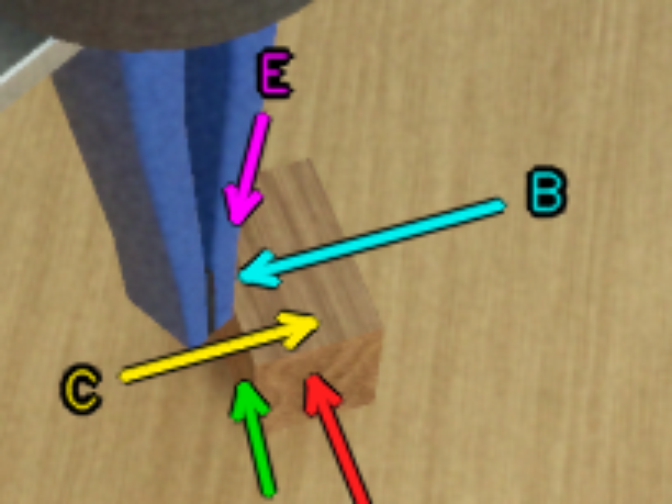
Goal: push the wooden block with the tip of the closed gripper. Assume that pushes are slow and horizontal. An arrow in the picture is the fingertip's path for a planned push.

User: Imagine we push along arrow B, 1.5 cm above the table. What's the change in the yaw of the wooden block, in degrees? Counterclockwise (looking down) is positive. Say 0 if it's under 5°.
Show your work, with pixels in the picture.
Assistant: The push goes from [499, 205] to [245, 275].
In the picture, it goes mostly left.
The center of mass is at [282, 298]. Projected to the push's height, it's at [282, 304].
The push's line passes above the center of mass.
Pushing left, above the center of mass, turns it counterclockwise.
Answer: 44
